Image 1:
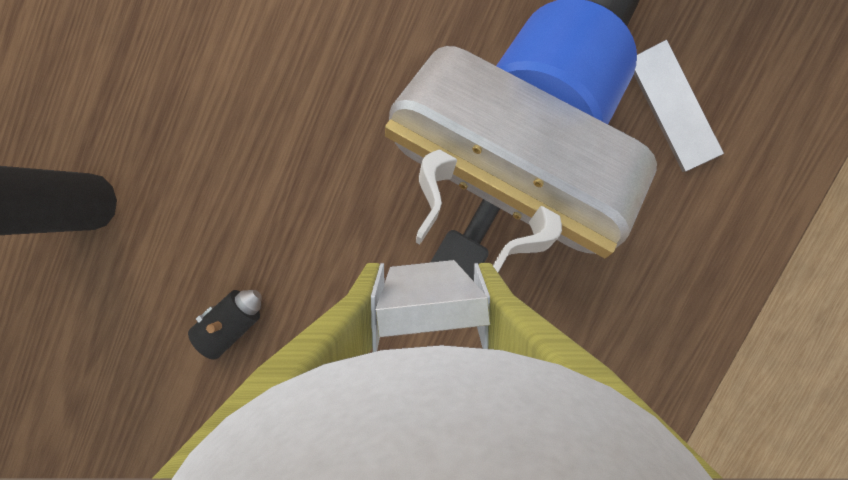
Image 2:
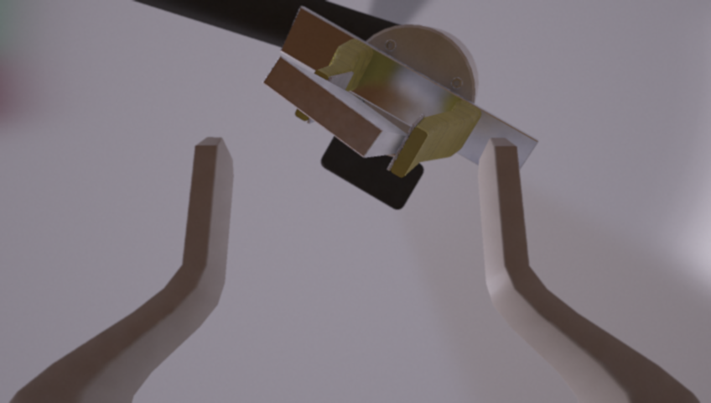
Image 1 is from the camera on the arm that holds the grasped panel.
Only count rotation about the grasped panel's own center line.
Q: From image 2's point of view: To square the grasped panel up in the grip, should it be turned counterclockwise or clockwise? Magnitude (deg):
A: counterclockwise, 6°

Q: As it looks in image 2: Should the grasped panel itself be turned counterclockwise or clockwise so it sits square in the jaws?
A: counterclockwise
